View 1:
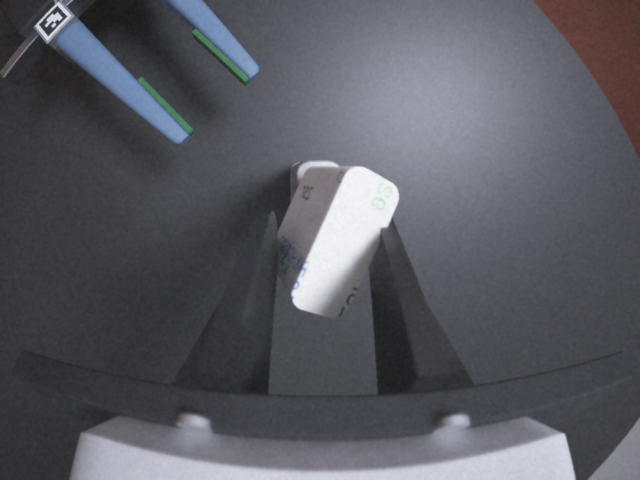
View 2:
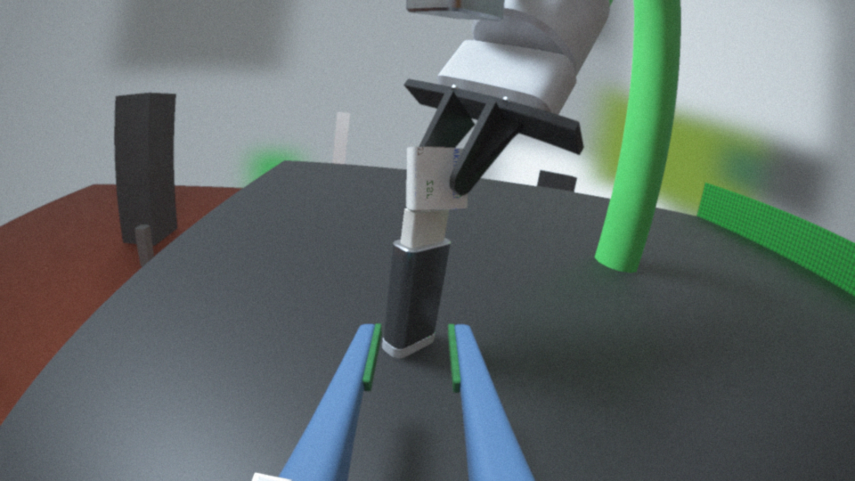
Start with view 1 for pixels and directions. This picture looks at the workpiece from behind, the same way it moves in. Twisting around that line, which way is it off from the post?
Clockwise.
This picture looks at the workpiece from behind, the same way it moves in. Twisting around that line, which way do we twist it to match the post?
Counterclockwise.
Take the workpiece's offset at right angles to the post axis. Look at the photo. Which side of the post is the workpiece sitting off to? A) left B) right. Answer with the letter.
A
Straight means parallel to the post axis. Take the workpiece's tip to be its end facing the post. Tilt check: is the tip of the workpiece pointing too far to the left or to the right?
left
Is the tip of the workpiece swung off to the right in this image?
No.
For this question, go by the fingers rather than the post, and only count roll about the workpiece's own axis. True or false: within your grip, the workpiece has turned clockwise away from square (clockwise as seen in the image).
True
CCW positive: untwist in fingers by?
+26°
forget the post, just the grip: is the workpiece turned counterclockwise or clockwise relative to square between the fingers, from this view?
clockwise
